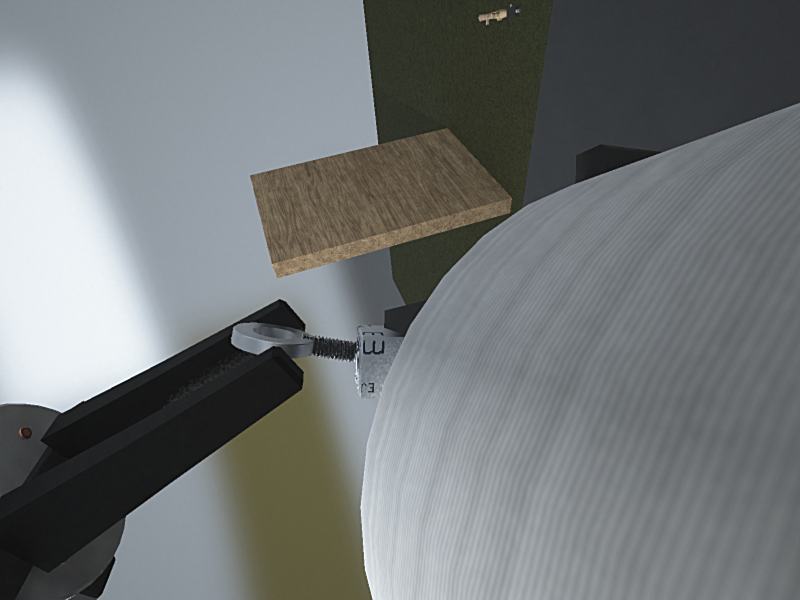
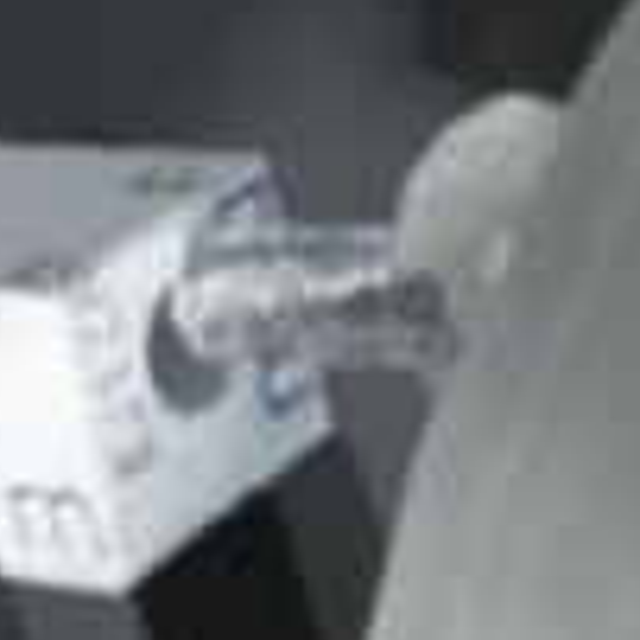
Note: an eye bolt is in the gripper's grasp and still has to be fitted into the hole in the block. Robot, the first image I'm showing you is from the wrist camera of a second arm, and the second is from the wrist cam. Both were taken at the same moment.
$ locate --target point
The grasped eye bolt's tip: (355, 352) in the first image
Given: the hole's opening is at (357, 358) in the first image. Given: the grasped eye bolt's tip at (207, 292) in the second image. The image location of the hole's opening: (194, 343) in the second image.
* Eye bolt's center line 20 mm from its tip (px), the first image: (299, 343)
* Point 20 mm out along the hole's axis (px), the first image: (300, 357)
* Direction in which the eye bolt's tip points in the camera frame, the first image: [0.96, 0.18, 0.21]
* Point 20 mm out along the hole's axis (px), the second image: (447, 366)
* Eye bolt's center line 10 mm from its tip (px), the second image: (345, 295)
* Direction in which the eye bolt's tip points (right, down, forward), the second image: [-0.87, 0.04, 0.49]
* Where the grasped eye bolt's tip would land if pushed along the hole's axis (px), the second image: (198, 291)
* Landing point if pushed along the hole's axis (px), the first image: (357, 352)
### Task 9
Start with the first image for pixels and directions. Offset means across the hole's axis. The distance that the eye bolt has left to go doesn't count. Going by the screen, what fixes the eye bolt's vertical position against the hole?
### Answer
Bring it lower
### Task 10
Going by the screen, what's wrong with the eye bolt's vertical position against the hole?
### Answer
It's high
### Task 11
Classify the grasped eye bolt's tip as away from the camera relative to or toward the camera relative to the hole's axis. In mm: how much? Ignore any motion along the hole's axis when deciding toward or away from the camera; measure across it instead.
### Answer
2 mm away
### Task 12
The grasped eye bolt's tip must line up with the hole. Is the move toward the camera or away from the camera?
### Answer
Toward
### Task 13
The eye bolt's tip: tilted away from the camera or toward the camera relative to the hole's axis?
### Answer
Away
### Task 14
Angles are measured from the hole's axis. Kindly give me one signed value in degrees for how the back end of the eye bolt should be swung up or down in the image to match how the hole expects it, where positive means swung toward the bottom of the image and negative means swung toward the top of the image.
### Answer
+8°
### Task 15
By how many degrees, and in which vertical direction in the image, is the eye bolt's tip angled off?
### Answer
8° down
